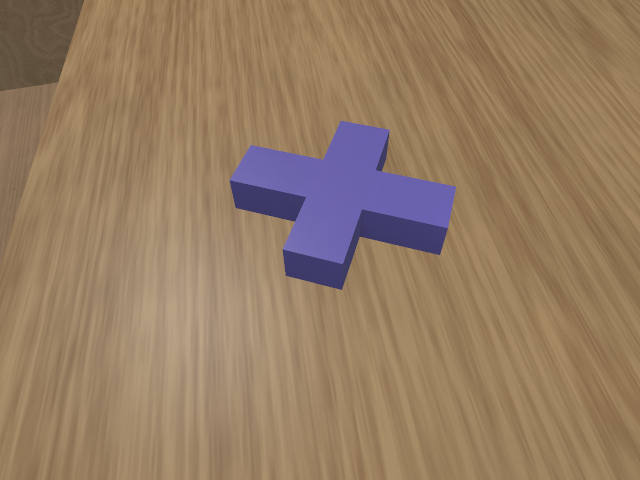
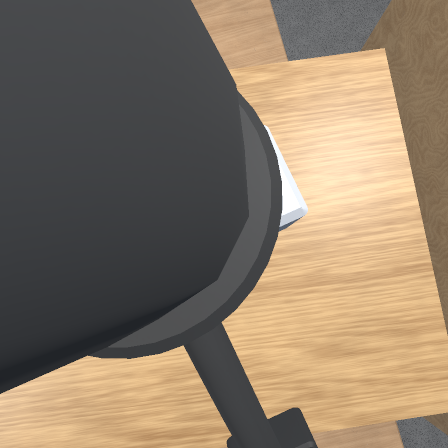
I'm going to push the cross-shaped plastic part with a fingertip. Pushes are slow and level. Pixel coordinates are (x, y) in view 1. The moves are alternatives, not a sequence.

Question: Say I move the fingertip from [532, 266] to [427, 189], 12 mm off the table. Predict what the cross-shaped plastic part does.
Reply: It slides, and turns counterclockwise by about 20° (seen from above).

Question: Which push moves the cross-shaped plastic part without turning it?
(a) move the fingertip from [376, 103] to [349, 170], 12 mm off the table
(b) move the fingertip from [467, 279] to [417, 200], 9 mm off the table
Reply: (a)

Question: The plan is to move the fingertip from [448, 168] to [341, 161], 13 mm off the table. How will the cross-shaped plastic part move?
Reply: It slides, and turns counterclockwise by about 25° (seen from above).

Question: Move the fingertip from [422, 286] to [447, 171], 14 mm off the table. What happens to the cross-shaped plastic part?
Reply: It slides, and turns counterclockwise by about 45° (seen from above).

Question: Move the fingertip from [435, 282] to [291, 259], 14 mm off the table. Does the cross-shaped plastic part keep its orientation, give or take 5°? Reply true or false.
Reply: false

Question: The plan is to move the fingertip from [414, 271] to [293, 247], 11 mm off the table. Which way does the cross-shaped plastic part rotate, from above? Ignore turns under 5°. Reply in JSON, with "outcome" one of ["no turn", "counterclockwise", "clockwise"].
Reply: {"outcome": "clockwise"}

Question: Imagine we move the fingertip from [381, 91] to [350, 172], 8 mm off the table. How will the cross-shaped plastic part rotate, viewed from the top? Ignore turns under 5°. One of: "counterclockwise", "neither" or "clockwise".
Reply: neither

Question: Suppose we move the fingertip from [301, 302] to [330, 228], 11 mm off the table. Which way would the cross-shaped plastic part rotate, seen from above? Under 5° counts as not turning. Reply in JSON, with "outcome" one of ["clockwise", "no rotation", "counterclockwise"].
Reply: {"outcome": "no rotation"}

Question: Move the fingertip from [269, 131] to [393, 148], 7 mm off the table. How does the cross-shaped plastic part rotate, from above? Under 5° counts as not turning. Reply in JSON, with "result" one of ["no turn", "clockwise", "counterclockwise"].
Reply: {"result": "clockwise"}

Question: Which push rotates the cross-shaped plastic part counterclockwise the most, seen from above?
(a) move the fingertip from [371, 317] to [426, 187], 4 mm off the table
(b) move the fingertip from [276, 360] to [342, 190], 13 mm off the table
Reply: (a)
